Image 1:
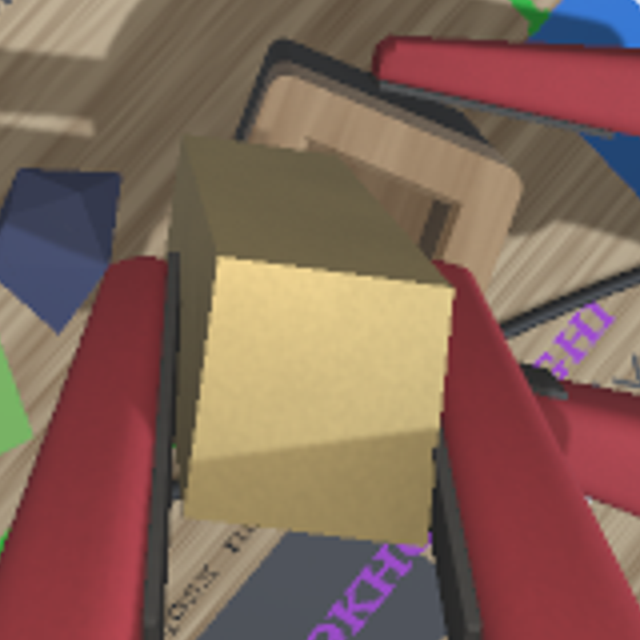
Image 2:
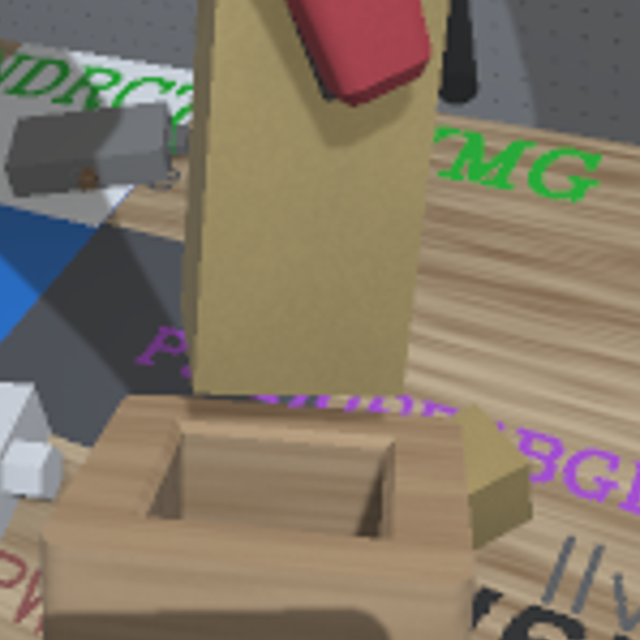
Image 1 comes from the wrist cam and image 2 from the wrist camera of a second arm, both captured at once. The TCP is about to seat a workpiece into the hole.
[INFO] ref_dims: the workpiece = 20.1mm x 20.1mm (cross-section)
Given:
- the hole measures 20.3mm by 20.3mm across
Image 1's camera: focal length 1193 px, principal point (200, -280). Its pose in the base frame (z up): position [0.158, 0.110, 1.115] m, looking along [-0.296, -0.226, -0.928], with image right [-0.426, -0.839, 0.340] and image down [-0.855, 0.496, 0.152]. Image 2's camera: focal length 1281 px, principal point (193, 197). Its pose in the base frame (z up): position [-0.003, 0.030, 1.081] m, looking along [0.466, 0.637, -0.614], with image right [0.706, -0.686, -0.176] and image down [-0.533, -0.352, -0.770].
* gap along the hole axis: 0.7 cm

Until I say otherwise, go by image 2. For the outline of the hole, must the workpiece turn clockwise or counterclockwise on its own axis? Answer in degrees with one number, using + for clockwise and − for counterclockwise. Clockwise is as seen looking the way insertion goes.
14

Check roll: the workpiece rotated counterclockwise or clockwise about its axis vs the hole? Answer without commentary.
counterclockwise
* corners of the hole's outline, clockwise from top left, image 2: (183, 423), (385, 440), (380, 533), (143, 511)
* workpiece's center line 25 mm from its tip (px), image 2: (304, 113)
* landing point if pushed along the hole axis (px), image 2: (281, 416)

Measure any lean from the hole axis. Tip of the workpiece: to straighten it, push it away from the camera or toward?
Toward

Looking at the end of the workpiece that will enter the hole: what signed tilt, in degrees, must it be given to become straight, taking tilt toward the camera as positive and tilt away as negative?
7°
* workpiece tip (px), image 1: (249, 226)
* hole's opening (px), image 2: (272, 473)
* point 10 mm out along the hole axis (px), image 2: (276, 371)
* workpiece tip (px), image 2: (284, 348)

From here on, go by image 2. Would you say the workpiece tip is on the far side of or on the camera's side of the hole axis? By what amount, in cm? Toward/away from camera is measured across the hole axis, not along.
far side, 1.4 cm

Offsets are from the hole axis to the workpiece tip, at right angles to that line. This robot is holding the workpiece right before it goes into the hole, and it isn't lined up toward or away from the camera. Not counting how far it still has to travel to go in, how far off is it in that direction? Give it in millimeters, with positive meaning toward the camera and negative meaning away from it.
-14 mm

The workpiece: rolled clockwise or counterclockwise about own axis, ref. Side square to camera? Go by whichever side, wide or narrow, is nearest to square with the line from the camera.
counterclockwise
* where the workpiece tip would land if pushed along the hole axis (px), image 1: (249, 210)

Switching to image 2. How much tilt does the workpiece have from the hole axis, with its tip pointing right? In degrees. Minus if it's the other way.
-3

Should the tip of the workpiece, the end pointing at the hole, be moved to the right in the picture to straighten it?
Yes
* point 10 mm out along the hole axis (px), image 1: (358, 275)
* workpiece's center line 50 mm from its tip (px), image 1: (314, 385)
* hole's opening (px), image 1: (352, 250)

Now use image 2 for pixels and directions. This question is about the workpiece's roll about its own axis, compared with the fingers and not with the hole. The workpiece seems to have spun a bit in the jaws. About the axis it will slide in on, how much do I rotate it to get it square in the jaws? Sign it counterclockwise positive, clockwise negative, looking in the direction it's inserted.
8°

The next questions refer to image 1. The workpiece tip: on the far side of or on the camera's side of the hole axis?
camera's side
